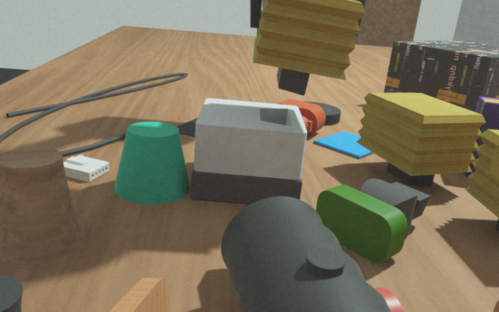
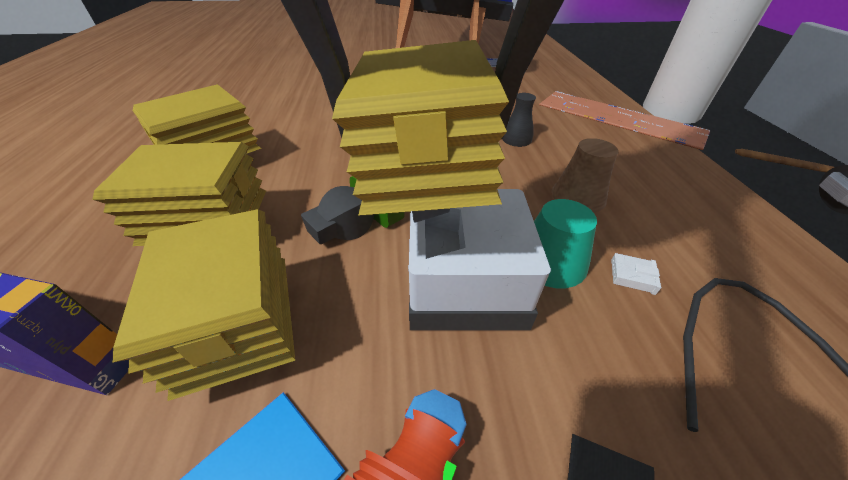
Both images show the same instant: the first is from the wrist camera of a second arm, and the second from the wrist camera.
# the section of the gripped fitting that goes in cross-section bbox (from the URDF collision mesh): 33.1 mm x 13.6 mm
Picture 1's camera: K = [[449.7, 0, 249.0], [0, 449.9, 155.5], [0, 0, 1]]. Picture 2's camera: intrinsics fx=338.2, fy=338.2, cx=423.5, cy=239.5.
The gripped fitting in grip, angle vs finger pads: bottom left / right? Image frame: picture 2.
Right

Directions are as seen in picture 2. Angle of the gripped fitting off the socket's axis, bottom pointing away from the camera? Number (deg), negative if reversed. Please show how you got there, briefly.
Bottom at x=431, y=197
30 mm back along its center line: x=424, y=125
If it were straight, that would be at x=433, y=127
The difference has a component of 2.6 px away from the camera
At about 1.35 px/mm, that's 2.6 / 1.35 = 1.9 mm
Its top leans asin(1.9 / 30) = 4° that way, so its bottom points toward the camera
So: -4
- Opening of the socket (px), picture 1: x=275, y=115
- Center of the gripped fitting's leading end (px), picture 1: x=289, y=85
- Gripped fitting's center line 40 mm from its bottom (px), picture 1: x=306, y=9
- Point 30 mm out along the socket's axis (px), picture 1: x=281, y=60
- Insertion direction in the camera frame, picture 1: [-0.09, 0.93, 0.35]
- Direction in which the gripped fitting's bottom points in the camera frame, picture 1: [-0.18, 0.89, 0.41]
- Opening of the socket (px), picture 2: x=444, y=227
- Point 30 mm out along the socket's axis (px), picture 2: x=447, y=169
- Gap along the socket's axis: 17.3 mm
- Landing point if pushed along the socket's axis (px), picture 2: x=430, y=229
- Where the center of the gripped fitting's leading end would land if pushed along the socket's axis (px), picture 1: x=285, y=115
